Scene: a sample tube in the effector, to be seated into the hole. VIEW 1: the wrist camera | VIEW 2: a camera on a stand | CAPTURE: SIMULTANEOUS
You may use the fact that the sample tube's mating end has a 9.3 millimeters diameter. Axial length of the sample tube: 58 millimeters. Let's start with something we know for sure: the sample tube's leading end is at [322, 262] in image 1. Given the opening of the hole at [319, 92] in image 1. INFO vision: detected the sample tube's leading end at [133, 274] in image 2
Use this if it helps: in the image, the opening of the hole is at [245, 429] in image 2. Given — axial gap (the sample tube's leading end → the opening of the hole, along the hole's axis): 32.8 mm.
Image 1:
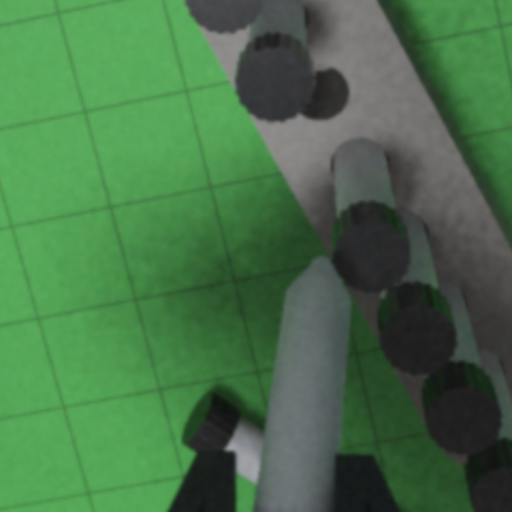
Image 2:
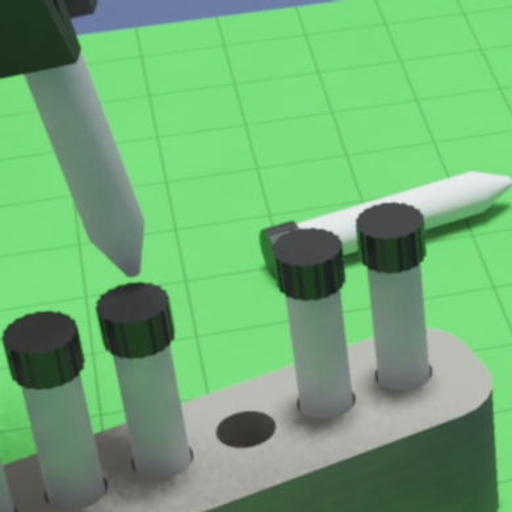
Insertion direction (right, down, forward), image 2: [0.00, 0.79, 0.61]
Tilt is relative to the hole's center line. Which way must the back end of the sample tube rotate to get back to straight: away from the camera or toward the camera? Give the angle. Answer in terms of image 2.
Toward the camera, 8°
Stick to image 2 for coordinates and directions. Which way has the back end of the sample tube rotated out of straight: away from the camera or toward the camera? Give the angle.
Away from the camera, 8°
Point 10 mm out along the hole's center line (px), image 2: [238, 383]
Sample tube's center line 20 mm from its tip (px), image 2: [91, 164]
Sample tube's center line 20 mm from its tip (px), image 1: [311, 362]
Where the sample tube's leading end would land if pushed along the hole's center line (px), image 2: [163, 432]
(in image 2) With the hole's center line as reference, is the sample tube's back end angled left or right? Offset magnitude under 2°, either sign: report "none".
Left
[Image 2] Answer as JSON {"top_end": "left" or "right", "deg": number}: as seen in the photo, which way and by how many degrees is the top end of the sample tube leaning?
{"top_end": "left", "deg": 9}
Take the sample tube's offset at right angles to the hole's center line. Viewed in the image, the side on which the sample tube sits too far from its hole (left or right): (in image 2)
Left
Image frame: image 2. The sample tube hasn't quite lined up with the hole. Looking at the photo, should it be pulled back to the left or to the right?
It should be pulled back to the right.
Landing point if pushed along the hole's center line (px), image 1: [318, 168]
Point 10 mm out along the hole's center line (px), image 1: [320, 114]
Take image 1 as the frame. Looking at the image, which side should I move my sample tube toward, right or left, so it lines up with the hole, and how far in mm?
Right, 1 mm
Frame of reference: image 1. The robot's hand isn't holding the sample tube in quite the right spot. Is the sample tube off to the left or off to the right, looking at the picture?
It's off to the left.
